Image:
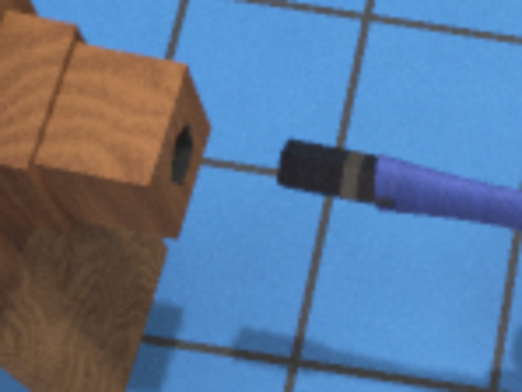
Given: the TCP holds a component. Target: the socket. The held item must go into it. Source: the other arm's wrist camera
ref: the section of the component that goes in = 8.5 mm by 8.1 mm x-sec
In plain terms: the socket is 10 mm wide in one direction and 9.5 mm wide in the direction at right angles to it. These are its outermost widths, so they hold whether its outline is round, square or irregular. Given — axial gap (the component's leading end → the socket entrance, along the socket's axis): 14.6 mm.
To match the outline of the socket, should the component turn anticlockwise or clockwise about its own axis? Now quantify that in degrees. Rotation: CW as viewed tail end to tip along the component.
Unclear from this view: somewhere between 18° clockwise and 14° anticlockwise. A closer look or another angle would help.
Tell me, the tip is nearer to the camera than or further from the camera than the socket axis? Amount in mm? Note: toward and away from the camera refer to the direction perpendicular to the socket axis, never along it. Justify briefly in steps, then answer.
Tip at (283, 164), socket at (182, 155)
Gap along the axis ≈ 14.6 mm
Pushed straight in, it lands at (198, 147)
Its miss has a component of 14.3 px further from the camera
Scale that way ≈ 1.78 px/mm
Offset = 14.3 / 1.78 = 8.0 mm
=> Further, 8.0 mm
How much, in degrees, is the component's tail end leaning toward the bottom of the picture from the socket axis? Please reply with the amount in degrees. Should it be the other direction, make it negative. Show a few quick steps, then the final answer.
Tip at (283, 164)
30 mm back along its center line: (459, 198)
If it were straight, that would be at (459, 199)
The difference has a component of 0.5 px toward the top of the picture
At about 6.03 px/mm, that's 0.5 / 6.03 = 0.1 mm
Its tail end leans asin(0.1 / 30) = 0° that way
=> 0
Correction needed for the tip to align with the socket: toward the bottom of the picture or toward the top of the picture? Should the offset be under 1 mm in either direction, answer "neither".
Down
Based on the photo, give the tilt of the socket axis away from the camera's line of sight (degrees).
73°
